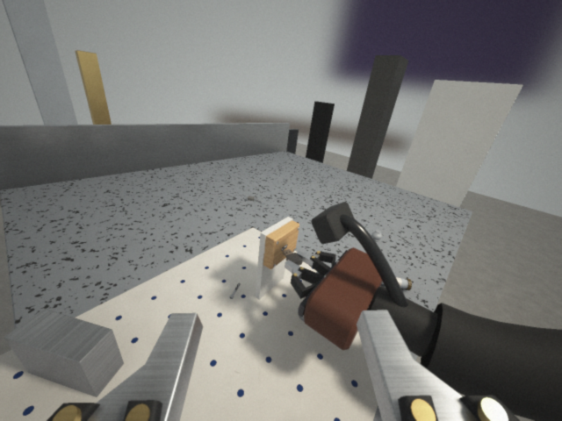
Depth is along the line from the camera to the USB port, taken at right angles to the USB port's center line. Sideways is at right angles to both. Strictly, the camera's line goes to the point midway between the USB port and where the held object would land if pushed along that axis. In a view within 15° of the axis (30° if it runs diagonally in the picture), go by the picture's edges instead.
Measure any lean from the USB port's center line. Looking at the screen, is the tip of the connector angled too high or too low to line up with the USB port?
Too high
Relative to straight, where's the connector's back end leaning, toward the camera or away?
It's leaning toward the camera.
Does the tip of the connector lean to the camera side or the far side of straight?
It leans to the far side, by 17°.
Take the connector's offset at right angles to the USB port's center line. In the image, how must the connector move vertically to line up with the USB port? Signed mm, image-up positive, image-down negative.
+3.4 mm
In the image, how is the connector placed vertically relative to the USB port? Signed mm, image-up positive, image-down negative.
-3.4 mm
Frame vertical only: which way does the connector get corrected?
Toward the top
